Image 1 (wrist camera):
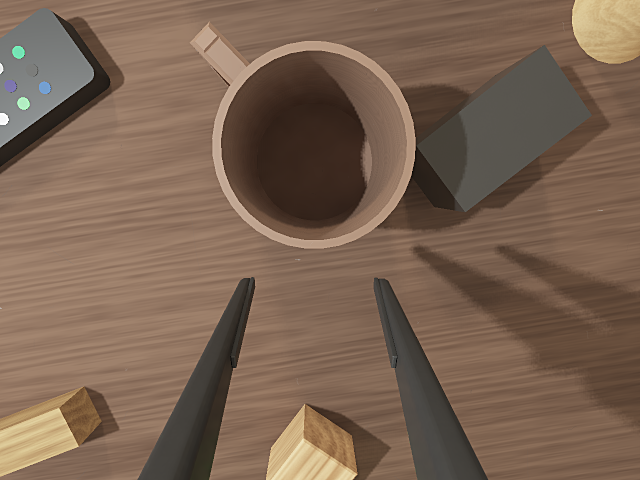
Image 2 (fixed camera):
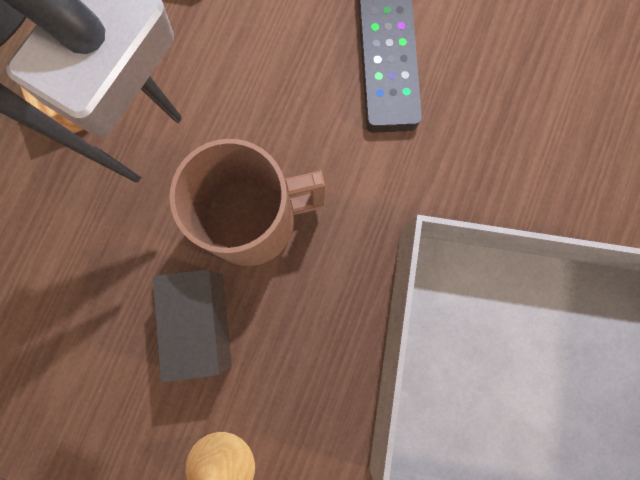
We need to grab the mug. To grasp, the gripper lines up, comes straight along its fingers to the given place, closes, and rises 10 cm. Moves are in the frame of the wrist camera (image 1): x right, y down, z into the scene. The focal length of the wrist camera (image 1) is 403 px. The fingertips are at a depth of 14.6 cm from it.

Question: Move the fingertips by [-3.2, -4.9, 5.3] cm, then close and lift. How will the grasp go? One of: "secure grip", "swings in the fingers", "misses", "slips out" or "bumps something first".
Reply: secure grip

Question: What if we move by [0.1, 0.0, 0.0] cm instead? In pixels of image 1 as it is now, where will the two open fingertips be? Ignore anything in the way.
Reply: [258, 282] and [376, 282]

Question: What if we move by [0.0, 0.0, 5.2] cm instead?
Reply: [272, 270] and [359, 271]
